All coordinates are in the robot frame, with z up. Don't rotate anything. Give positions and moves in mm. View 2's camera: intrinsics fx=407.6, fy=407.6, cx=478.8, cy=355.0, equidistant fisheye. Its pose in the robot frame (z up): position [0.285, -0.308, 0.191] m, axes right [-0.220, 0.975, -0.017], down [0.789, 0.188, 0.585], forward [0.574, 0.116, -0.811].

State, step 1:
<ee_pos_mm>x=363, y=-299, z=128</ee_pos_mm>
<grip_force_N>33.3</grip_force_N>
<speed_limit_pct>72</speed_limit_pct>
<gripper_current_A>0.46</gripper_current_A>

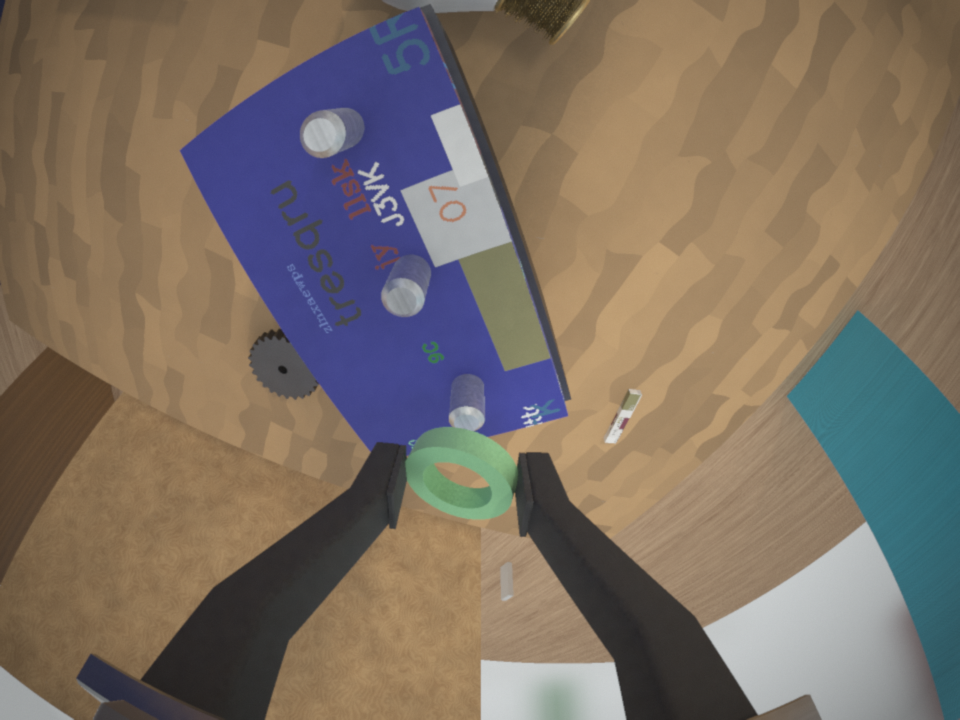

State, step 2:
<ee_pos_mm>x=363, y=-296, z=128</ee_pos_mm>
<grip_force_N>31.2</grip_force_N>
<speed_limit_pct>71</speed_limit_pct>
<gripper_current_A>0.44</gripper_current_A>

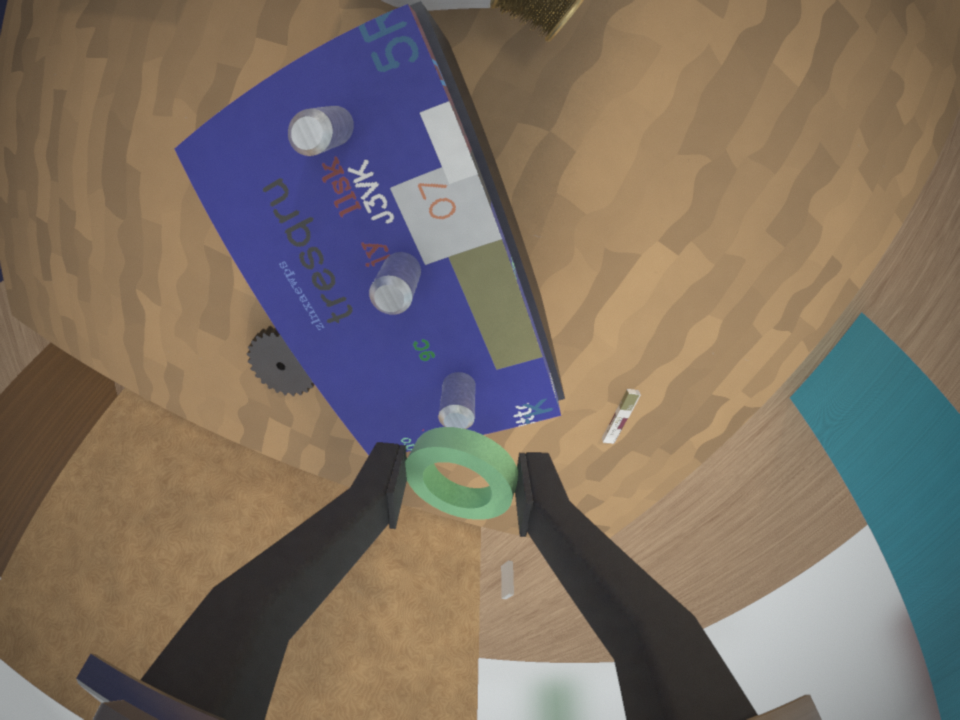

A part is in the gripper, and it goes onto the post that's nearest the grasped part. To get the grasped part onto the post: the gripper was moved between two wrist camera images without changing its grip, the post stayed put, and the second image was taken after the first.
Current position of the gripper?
x=363, y=-296, z=128

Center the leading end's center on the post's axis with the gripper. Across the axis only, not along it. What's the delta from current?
x=3, y=-3, z=0

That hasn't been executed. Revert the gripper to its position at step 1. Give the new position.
x=363, y=-299, z=128
